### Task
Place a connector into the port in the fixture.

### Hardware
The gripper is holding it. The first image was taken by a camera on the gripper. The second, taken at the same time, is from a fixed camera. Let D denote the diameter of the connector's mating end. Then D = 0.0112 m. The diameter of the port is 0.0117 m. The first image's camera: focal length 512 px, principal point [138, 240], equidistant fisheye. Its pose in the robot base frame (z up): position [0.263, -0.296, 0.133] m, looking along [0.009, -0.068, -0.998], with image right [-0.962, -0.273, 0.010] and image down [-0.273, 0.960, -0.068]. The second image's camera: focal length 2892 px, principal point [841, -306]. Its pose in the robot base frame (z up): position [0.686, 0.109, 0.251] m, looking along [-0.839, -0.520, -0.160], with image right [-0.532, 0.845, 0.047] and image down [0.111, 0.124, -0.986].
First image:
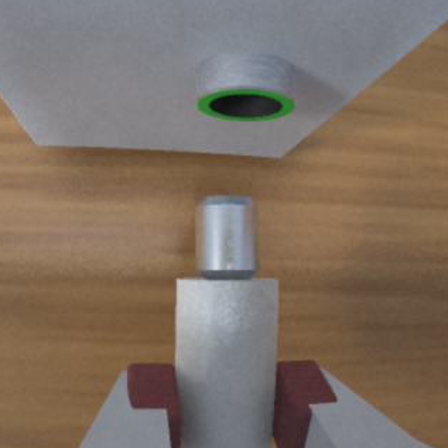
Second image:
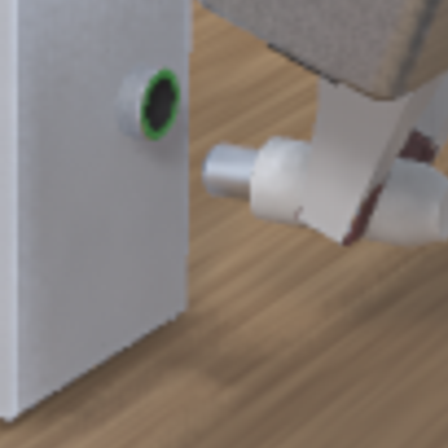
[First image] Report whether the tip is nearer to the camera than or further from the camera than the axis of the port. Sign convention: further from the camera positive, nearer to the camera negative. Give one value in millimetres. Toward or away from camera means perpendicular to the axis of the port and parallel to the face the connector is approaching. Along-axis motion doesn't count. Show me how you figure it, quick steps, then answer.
The first image: tip at [227, 198], port at [245, 106]
The second image: tip at [210, 167], port at [160, 104]
Let g be the gap along the axis, d the offset away from the first image's camera, and s the offset to the right in the first image
s ≈ -2.8 mm
In the first image it looks 15.9 mm out along the axis: 0.94 g + 0.33 d + 0.01 s = 15.9
In the second image it looks 11.5 mm across the axis (down is positive): 0.85 d - 0.52 s = 11.5
Solving: g = 12.8 mm, d = 11.8 mm
Answer: 11.8
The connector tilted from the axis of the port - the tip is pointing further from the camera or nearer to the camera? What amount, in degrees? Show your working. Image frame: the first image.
If it were straight, the connector would be seen about 81° from end-on
It's seen about 83° from end-on
Its tail end leans 83 - 81 = 2° further from the camera, so its tip points nearer to the camera
Answer: Nearer, 2°
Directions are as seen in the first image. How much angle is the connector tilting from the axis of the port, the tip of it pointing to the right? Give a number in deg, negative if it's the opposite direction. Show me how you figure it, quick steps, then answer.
Tip at [227, 198]
30 mm back along its center line: [225, 370]
If it were straight, that would be at [220, 371]
The difference has a component of 5.4 px to the right
At about 5.73 px/mm, that's 5.4 / 5.73 = 0.9 mm
Its tail end leans asin(0.9 / 30) = 2° that way, so its tip points to the left
Answer: -2
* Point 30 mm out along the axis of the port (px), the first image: [241, 301]
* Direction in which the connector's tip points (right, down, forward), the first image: [0.01, -1.00, 0.04]
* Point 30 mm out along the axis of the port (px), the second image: [283, 124]
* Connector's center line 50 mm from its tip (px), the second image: [424, 207]
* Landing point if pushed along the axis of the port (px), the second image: [158, 158]
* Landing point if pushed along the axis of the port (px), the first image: [229, 127]
